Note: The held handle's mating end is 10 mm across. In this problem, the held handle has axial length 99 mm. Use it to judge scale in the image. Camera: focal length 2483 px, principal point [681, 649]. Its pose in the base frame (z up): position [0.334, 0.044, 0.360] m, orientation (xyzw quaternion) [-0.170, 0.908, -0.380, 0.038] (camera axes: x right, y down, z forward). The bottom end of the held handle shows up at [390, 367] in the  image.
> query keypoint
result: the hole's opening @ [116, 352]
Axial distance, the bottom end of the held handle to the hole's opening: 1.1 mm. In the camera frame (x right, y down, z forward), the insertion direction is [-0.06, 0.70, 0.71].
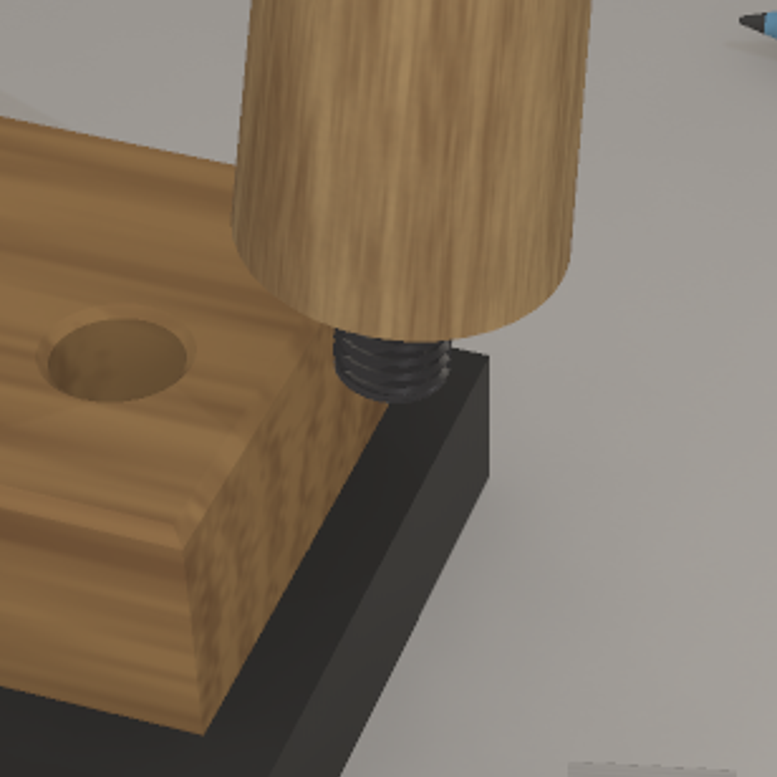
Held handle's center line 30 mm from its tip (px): [417, 67]
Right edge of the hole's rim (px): [185, 348]
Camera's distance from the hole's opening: 21.7 cm
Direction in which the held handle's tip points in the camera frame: [-0.15, 0.67, 0.72]
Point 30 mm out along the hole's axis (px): [76, 41]
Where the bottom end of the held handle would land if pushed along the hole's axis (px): [391, 377]
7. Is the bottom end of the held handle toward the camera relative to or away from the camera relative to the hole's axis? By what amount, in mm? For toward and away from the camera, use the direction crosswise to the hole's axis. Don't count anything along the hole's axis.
Toward, 5.6 mm
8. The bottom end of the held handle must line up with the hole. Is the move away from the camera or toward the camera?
Away
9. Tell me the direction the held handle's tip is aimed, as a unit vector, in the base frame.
[0.10, 0.00, -1.00]
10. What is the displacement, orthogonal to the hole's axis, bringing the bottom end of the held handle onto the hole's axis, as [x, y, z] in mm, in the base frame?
[22.5, 6.3, 0.0]
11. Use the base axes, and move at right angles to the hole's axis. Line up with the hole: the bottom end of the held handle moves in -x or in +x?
+x
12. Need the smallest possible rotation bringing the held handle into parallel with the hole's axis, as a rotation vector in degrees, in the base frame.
[0, 6, 0]
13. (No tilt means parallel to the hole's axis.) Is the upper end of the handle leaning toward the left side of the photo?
No
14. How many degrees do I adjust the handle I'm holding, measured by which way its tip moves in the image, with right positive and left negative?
5°
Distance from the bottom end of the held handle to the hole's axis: 23.4 mm
